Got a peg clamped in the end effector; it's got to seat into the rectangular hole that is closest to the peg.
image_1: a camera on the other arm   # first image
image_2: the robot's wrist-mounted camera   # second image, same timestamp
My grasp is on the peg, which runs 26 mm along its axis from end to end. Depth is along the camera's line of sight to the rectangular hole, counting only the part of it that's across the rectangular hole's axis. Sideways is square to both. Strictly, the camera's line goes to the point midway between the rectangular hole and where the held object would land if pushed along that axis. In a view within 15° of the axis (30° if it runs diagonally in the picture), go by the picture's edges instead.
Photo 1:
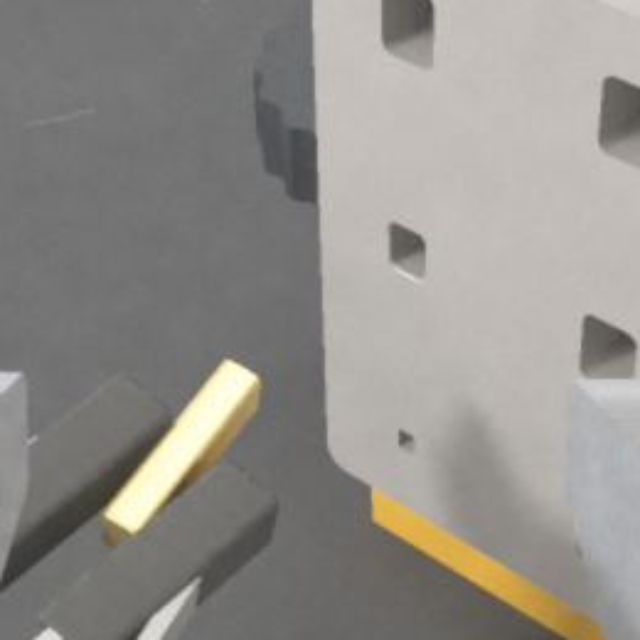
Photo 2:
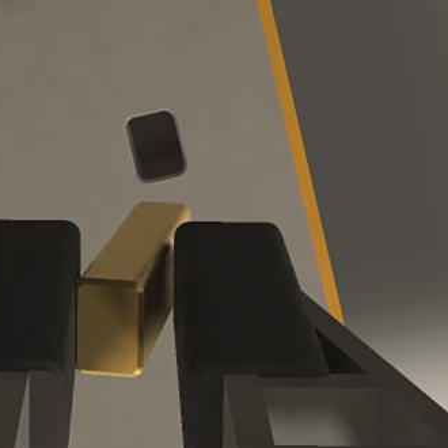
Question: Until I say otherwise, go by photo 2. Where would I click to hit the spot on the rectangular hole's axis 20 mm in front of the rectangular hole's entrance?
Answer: (160, 201)

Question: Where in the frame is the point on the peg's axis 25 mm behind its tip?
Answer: (109, 325)

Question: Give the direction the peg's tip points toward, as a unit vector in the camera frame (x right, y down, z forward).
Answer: [0.19, -0.07, 0.98]

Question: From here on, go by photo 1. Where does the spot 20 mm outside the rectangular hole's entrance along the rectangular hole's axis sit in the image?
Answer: (303, 334)

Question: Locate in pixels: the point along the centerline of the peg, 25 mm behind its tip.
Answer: (122, 534)

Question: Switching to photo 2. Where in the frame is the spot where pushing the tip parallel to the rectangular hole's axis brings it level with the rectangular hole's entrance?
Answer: (154, 146)

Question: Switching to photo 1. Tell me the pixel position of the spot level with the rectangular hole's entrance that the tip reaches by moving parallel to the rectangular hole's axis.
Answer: (407, 252)

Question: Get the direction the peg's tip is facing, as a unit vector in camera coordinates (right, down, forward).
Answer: [0.53, -0.68, 0.51]

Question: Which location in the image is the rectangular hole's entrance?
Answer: (406, 252)

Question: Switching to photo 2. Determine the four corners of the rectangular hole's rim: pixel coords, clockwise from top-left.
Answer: (123, 120), (171, 109), (186, 172), (139, 183)

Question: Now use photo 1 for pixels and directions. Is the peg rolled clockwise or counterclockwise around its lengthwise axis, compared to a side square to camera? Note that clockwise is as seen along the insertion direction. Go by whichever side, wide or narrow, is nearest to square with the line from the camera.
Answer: counterclockwise

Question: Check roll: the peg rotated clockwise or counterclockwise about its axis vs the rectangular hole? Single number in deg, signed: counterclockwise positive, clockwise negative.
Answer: -14

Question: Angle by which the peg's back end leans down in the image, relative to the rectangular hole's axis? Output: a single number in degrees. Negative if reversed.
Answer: 12

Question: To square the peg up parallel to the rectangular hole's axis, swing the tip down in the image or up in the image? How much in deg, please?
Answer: down, 12°

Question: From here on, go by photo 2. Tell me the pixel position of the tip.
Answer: (162, 240)

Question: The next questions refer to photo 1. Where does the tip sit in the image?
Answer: (242, 383)

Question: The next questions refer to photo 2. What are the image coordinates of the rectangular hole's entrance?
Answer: (155, 146)
